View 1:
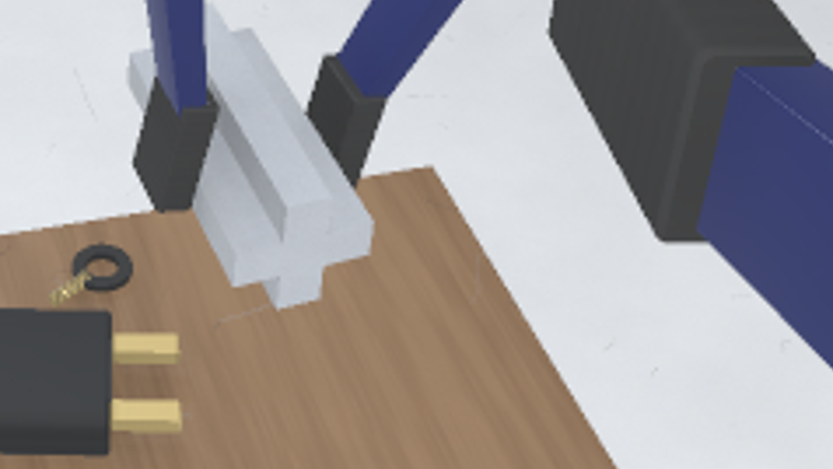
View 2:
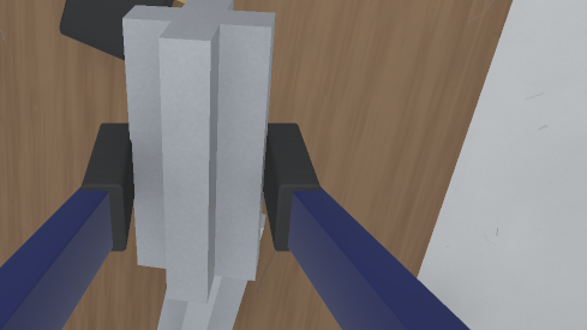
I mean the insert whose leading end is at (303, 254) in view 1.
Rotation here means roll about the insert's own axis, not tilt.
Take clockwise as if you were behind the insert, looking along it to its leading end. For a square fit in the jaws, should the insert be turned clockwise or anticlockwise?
anticlockwise
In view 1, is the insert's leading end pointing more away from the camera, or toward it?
toward
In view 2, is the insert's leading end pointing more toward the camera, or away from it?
away
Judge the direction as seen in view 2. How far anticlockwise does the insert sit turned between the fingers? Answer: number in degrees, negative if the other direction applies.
-11
